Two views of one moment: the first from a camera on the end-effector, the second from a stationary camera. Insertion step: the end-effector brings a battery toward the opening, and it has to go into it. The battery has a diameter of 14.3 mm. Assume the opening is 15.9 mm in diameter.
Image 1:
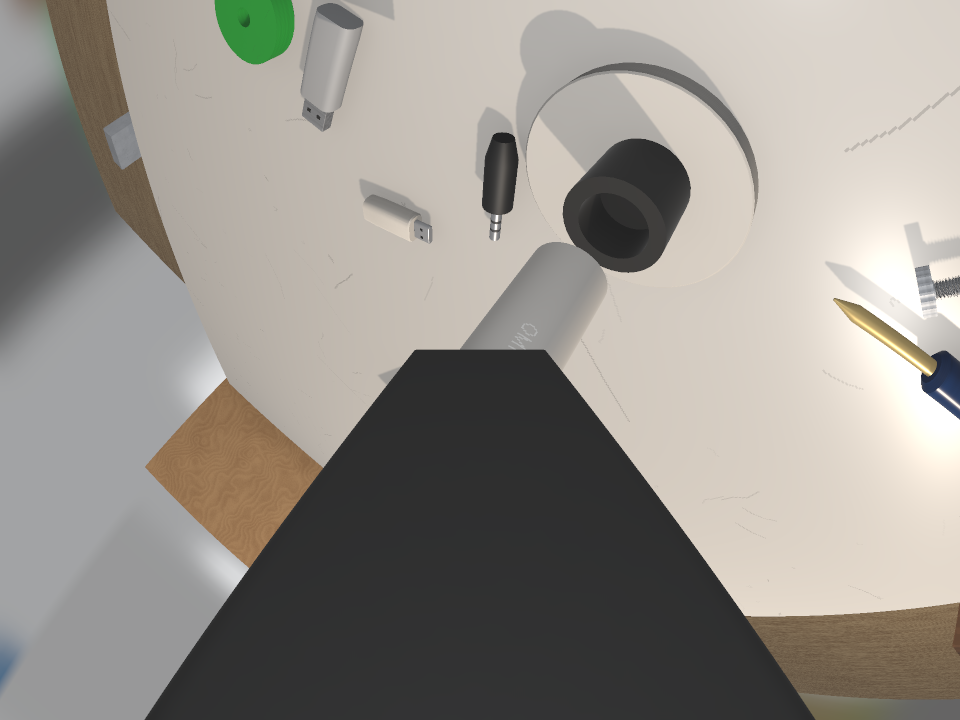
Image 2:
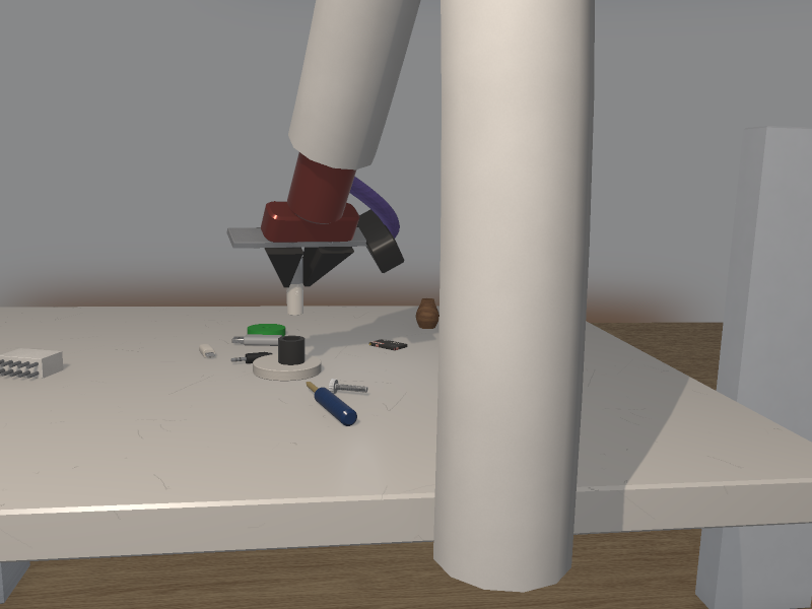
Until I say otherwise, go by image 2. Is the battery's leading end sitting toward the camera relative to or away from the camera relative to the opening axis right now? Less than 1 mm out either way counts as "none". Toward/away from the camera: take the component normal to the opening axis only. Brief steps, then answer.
Image 2: leading end at (295, 313), opening at (291, 338)
Image 1: leading end at (569, 274), opening at (612, 226)
Let g be the gap along the axis, d the offset away from image 2's camera, and s the offset to the right in image 2
s ≈ 3.5 mm
In image 2 it looks 22.0 mm out along the axis: 0.97 g + 0.23 d = 22.0
In image 1 it looks -1.2 mm across the axis (right is positive): -1.0 d + 0.07 s = -1.2
Solving: g = 22.3 mm, d = 1.4 mm
Answer: Away
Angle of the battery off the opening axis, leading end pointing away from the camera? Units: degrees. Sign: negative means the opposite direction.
2
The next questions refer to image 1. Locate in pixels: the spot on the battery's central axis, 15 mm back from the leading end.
(529, 334)
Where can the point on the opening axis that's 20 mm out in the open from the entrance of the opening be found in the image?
(572, 283)
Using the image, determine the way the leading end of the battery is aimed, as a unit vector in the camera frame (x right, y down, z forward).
[0.51, -0.71, 0.48]
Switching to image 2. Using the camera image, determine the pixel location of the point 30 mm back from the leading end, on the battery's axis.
(294, 280)
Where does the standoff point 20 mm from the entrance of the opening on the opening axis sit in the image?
(291, 316)
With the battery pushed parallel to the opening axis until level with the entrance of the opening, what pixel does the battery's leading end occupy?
(295, 338)
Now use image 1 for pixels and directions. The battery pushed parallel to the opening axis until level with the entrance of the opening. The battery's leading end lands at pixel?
(615, 212)
